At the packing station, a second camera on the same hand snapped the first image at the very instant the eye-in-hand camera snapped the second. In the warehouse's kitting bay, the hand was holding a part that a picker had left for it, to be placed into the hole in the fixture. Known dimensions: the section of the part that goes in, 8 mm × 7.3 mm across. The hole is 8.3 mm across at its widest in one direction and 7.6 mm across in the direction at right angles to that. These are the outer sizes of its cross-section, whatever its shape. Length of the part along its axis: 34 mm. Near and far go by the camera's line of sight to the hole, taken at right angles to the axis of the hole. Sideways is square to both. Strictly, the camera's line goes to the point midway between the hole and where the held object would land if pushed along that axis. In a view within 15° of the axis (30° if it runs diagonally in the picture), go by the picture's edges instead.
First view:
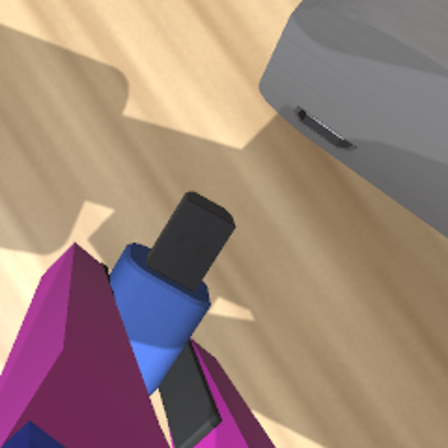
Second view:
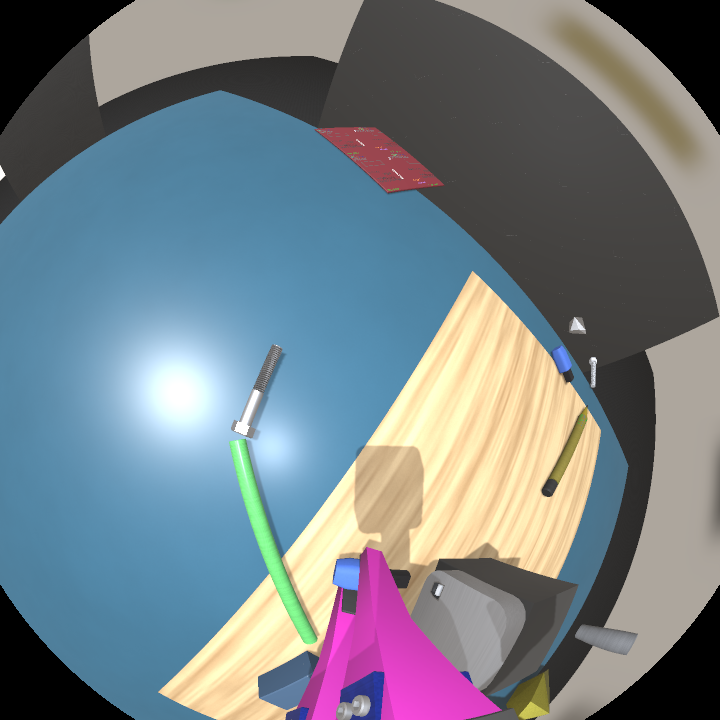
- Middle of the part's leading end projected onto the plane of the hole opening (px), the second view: (436, 578)
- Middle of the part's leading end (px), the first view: (210, 205)
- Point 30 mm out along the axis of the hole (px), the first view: (190, 295)
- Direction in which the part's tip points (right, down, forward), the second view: [0.98, 0.20, 0.01]
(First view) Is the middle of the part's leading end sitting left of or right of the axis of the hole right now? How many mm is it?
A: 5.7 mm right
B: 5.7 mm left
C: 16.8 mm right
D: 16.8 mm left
B
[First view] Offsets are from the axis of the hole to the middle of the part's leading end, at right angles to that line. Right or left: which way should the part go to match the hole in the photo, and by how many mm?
Right, 5.7 mm
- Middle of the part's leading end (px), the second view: (407, 578)
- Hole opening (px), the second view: (436, 590)
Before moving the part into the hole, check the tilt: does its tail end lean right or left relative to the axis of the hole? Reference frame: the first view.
Right
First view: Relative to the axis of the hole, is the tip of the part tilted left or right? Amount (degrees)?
Left, 6 degrees
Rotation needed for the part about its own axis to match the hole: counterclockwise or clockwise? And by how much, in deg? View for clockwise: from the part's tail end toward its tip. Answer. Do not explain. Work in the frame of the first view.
Counterclockwise, 11 degrees
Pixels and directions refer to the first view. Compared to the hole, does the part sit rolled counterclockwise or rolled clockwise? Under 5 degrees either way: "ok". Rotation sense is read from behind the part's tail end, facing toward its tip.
Clockwise
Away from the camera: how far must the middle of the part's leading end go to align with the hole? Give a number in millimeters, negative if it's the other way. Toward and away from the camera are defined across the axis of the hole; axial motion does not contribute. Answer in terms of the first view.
-2.9
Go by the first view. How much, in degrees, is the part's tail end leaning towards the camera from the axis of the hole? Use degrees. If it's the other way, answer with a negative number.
-14
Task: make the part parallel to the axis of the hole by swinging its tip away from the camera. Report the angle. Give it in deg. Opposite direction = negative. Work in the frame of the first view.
14
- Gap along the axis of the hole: 17.9 mm
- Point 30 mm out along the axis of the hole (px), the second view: (383, 589)
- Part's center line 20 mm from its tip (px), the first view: (143, 313)
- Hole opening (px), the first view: (322, 130)
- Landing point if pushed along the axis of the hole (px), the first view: (286, 110)
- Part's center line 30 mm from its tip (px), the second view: (344, 572)
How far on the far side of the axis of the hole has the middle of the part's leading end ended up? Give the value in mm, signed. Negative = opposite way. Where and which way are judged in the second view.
0.3
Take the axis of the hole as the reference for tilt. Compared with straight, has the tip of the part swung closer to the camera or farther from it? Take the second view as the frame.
closer
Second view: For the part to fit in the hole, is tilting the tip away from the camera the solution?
Yes
